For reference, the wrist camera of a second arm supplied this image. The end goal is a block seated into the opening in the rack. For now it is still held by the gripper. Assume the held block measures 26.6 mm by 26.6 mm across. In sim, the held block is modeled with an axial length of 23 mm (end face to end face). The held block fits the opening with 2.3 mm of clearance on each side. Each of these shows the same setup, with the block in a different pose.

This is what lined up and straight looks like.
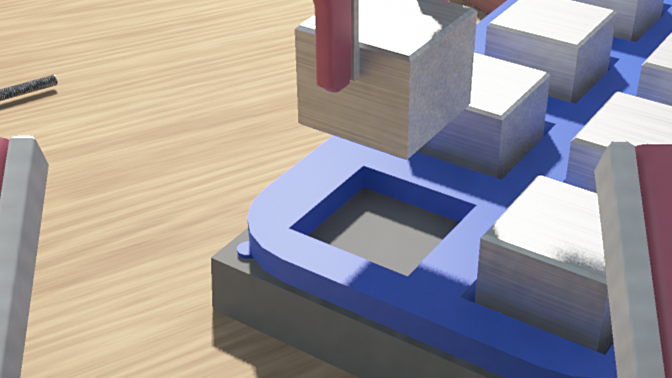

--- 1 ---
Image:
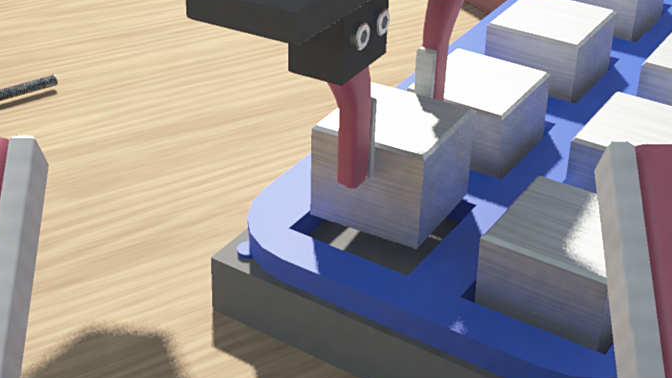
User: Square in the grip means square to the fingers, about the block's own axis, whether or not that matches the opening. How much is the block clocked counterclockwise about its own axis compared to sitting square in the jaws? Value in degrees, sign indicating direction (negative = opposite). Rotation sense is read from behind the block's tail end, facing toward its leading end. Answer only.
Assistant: 0

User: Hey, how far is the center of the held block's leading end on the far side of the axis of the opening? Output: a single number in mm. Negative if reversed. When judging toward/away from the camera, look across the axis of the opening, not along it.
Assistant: 2.4

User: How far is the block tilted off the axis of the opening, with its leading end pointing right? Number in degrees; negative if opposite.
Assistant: -2

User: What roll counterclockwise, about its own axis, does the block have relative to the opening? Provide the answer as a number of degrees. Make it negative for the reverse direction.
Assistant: 5

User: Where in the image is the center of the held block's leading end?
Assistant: (389, 206)

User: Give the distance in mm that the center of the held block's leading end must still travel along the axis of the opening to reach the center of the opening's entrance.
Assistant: 1.1 mm

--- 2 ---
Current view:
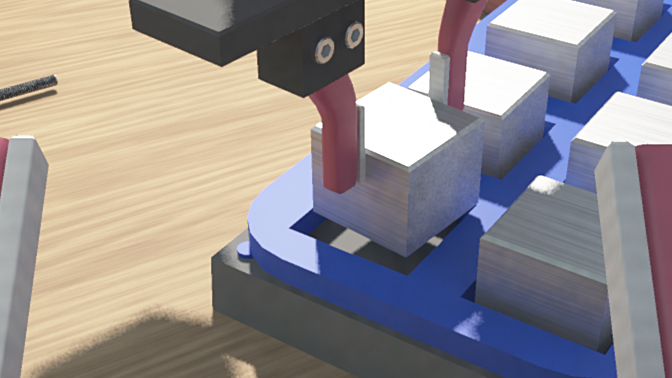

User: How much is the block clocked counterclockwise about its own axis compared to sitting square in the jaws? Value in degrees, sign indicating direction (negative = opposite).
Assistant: 0

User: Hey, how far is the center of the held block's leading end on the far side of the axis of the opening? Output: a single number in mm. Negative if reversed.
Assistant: 0.4

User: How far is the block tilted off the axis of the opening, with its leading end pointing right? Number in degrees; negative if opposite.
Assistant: 0

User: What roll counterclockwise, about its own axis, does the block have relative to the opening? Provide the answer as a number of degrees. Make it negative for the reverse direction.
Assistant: -7

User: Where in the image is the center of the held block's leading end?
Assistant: (395, 209)

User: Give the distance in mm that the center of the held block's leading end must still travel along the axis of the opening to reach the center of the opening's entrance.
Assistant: 1.6 mm

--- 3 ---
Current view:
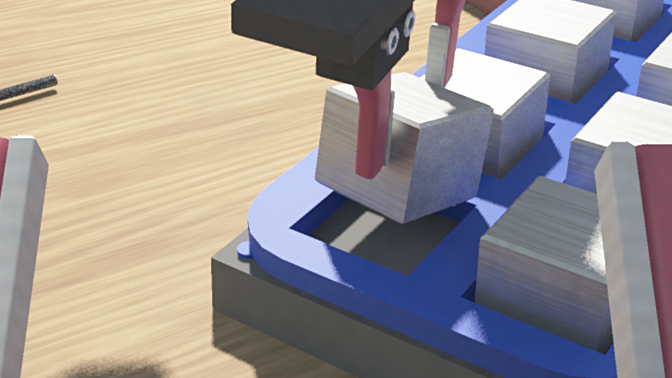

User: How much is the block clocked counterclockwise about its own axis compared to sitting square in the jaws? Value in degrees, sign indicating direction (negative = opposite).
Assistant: -19

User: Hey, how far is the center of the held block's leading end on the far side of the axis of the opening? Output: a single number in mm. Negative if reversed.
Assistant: 4.8

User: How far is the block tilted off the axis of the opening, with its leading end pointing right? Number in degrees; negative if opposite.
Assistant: -8

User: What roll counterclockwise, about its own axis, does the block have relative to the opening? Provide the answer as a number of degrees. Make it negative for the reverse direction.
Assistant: -10

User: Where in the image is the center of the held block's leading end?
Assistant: (395, 191)

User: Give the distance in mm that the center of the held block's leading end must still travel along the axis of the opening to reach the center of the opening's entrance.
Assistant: 3.7 mm

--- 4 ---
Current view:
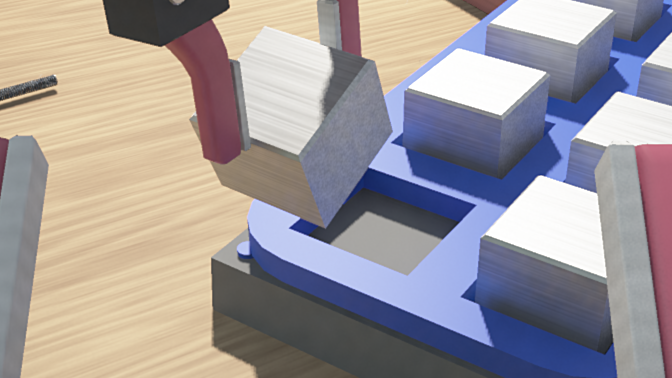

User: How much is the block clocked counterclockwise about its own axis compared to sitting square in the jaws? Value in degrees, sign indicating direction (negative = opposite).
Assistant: 0

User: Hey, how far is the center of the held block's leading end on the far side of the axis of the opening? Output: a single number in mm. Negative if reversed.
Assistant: -8.8

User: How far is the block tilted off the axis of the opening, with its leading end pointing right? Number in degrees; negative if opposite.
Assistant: 11

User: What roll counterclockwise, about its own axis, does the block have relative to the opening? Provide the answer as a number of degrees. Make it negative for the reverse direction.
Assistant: 0

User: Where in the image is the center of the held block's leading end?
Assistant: (307, 160)

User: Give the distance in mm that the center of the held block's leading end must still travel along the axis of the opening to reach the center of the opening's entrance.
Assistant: 20.8 mm

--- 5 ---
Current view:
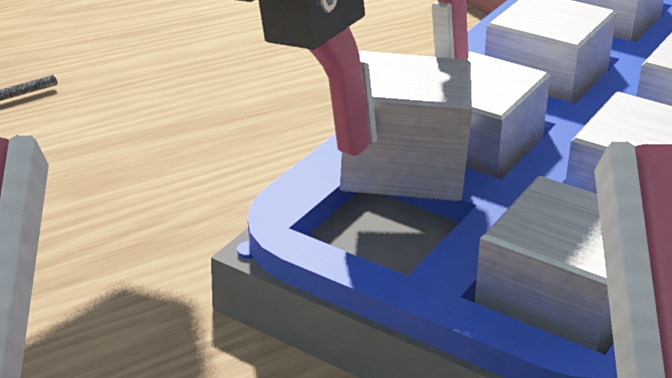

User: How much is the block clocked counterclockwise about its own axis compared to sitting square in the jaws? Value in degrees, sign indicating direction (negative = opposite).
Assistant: 28

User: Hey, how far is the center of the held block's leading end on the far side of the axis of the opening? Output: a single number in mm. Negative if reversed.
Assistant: 7.9

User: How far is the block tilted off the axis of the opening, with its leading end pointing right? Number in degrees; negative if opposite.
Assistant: -3

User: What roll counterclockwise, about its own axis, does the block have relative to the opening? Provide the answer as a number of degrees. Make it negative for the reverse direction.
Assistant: 28

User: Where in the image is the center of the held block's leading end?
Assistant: (402, 169)

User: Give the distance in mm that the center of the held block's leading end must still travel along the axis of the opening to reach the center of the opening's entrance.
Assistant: 7.6 mm

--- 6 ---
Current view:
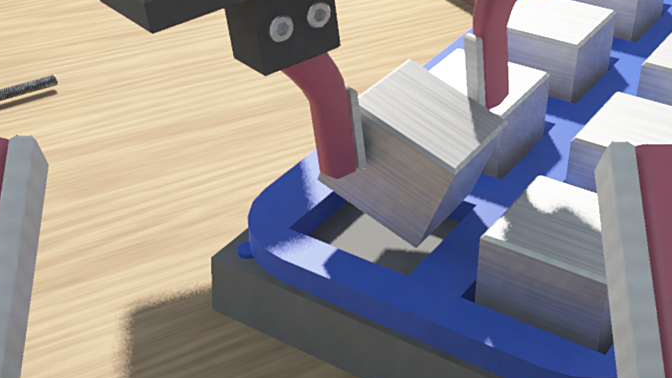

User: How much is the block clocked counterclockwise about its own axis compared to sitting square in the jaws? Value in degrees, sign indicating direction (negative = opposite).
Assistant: 21

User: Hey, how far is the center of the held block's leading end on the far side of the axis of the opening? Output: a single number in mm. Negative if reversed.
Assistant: 1.5

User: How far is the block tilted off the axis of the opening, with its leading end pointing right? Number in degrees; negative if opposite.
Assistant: -19

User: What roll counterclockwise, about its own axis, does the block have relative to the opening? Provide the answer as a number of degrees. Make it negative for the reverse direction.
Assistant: 2

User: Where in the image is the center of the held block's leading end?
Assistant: (394, 189)

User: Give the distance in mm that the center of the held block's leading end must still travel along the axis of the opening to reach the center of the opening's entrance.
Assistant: 6.5 mm
